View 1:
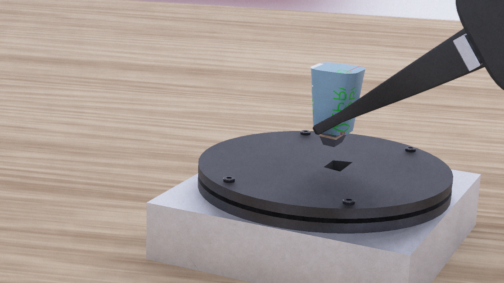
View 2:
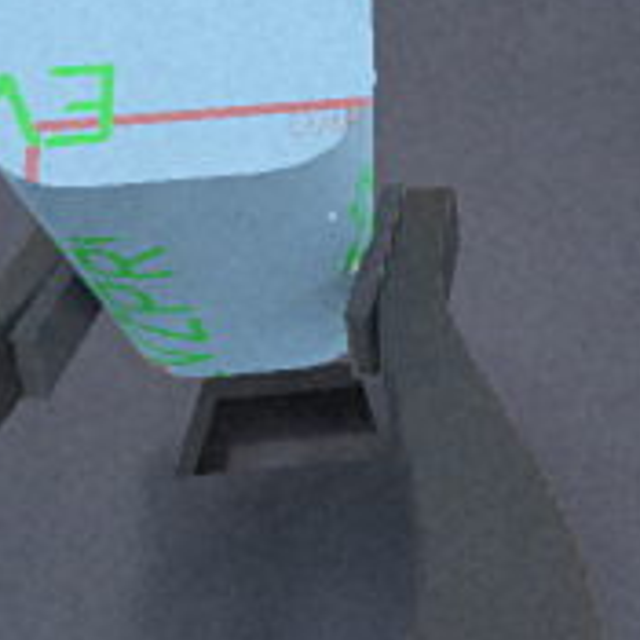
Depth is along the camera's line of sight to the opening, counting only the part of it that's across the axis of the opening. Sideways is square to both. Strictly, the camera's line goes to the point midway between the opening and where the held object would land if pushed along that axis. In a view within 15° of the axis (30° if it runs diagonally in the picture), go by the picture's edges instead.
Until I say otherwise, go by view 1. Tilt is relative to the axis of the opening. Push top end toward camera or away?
toward
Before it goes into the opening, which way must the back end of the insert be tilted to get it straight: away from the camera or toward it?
The back end must be tilted 2° toward the camera.
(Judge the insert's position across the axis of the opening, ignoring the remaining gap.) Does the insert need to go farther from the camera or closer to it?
Closer to the camera, by 2.1 mm.
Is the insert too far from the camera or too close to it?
Too far from the camera, by 2.1 mm.
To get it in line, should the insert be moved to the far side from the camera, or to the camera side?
To the camera side, 2.1 mm.
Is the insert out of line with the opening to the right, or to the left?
left
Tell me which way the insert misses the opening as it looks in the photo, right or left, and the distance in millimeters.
Left, 3.6 millimeters
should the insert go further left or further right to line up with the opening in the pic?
further right
